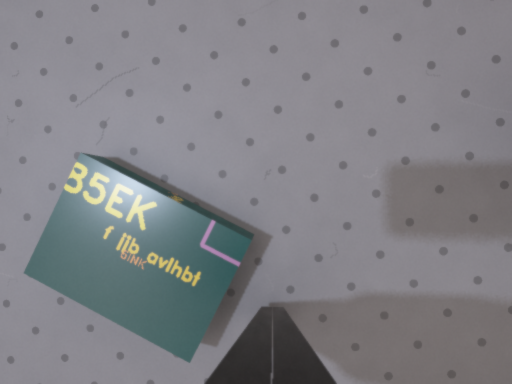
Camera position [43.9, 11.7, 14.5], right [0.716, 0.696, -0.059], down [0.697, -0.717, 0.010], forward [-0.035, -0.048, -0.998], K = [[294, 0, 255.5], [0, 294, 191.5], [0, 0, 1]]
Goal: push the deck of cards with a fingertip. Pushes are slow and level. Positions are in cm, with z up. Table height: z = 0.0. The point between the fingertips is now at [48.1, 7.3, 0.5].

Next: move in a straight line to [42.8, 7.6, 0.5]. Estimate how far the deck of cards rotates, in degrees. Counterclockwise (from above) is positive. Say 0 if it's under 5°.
25

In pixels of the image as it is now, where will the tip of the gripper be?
[199, 232]
